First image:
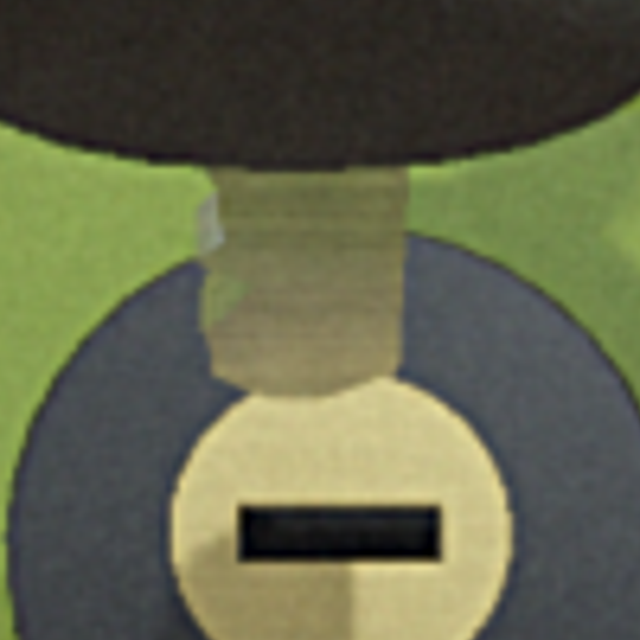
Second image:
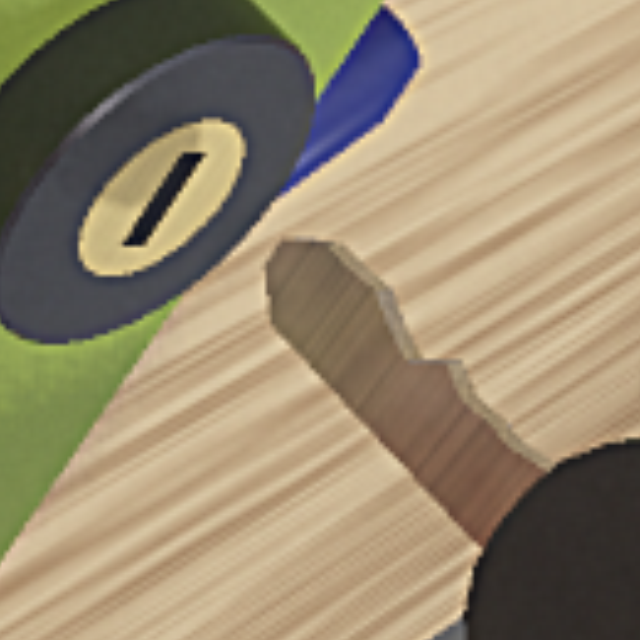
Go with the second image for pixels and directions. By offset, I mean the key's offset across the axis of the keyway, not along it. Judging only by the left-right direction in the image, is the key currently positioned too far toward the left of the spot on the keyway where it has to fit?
No

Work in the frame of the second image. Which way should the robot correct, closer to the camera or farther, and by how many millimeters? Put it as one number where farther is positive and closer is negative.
-3.1 mm

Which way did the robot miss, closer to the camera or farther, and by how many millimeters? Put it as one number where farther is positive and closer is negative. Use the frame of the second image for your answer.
+3.1 mm

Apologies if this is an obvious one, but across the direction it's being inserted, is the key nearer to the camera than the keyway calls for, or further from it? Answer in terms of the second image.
further
